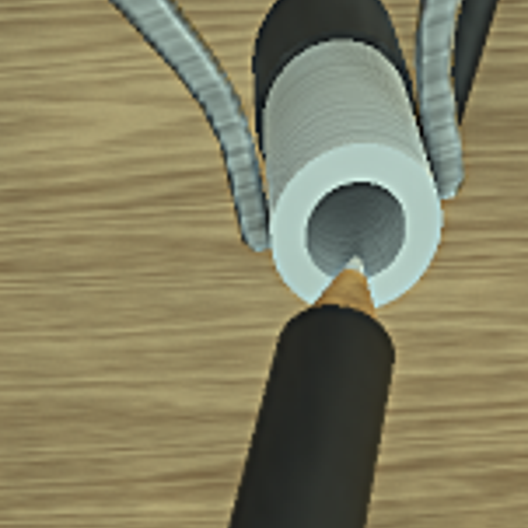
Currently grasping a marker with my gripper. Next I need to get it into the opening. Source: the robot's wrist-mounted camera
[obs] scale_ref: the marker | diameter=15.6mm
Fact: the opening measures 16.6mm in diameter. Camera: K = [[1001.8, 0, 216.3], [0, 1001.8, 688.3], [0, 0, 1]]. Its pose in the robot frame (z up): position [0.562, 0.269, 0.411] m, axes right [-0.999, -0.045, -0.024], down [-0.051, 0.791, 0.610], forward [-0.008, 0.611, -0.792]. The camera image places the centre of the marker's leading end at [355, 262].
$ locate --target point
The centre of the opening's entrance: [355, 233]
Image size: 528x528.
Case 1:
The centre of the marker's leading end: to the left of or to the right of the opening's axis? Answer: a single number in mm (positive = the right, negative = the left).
-0.7

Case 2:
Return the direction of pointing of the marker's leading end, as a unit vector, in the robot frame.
[-0.17, -0.37, -0.92]

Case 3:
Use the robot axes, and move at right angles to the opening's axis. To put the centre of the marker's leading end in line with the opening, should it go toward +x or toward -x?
-x

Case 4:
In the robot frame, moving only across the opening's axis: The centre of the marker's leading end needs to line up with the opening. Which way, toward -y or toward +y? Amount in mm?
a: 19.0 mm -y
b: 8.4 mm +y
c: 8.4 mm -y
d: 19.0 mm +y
b

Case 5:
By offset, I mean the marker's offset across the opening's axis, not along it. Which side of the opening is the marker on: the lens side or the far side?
the lens side

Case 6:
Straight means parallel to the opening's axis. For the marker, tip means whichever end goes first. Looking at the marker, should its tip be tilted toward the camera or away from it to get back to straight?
away

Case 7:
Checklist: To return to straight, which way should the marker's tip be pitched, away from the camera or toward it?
The tip should be pitched 6° away from the camera.

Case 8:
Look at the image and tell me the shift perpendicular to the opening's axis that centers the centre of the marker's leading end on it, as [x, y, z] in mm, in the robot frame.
[-3.6, 8.4, -1.9]

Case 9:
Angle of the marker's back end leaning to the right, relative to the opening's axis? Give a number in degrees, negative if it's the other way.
-14

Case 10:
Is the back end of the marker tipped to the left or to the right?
left

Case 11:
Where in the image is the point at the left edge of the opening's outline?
[306, 246]

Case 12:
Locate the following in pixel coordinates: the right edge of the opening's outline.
[405, 219]

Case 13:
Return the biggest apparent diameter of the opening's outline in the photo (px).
105 px

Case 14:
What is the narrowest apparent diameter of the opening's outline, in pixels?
94 px

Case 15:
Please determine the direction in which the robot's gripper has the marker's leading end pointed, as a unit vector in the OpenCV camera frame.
[0.21, -0.84, 0.50]

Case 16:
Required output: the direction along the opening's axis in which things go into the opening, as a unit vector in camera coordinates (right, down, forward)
[0.00, -0.76, 0.65]

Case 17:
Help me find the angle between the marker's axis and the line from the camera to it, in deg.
36°

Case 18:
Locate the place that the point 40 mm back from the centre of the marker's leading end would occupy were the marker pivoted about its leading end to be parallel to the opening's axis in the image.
[385, 431]

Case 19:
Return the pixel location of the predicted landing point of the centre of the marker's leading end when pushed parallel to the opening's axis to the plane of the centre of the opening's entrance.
[341, 178]

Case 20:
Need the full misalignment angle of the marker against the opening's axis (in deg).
15°
